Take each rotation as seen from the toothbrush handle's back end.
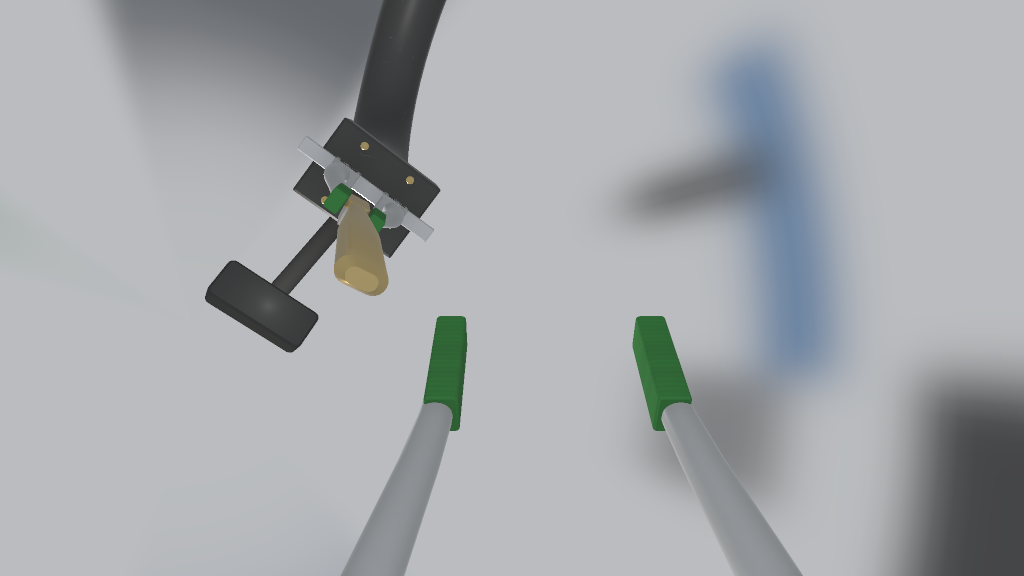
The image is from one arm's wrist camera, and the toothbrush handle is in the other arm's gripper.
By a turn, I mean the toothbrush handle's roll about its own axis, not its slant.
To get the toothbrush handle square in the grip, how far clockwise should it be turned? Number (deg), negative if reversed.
-8
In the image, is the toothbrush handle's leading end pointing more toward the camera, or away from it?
toward
